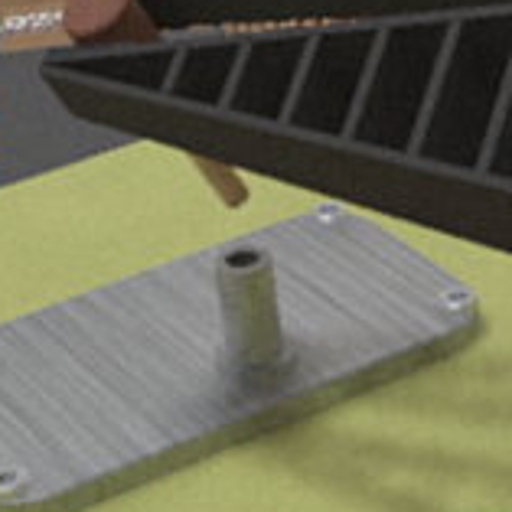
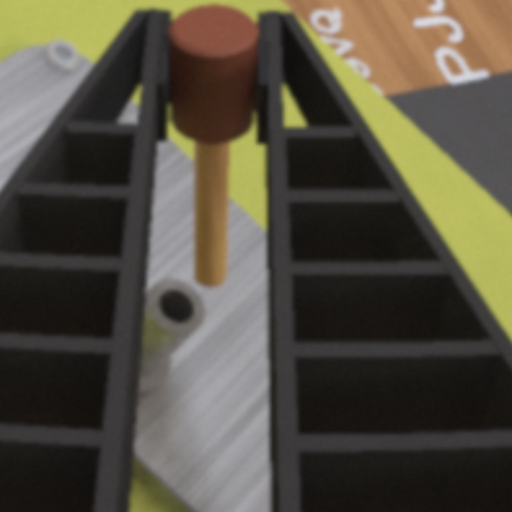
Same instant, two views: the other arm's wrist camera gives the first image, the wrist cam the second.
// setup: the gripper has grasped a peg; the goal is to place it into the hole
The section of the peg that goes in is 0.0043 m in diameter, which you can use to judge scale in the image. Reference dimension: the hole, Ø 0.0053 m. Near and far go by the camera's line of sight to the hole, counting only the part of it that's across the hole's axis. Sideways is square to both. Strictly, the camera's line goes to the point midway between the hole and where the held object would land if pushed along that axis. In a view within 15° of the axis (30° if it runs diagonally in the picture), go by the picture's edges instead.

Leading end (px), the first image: [237, 198]
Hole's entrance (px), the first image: [242, 258]
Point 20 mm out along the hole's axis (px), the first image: [225, 137]
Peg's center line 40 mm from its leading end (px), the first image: [96, 9]
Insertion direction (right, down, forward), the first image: [0.03, 0.79, 0.61]
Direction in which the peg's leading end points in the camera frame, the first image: [0.34, 0.48, 0.81]
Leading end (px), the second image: [210, 277]
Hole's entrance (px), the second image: [176, 306]
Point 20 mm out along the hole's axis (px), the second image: [241, 238]
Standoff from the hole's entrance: 10 mm
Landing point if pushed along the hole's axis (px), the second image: [179, 309]
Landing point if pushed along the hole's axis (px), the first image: [246, 257]

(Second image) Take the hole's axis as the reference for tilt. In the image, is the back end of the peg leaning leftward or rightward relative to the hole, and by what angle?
Leftward, 28°

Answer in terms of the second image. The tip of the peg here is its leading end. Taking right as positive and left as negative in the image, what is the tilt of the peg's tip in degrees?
28°

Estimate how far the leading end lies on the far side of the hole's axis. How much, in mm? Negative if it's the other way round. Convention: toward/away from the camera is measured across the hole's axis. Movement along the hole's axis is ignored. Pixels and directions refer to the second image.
0

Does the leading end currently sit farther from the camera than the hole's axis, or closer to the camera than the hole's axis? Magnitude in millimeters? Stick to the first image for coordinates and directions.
0 mm

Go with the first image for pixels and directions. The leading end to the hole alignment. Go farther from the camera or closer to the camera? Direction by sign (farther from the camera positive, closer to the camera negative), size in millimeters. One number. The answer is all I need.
0
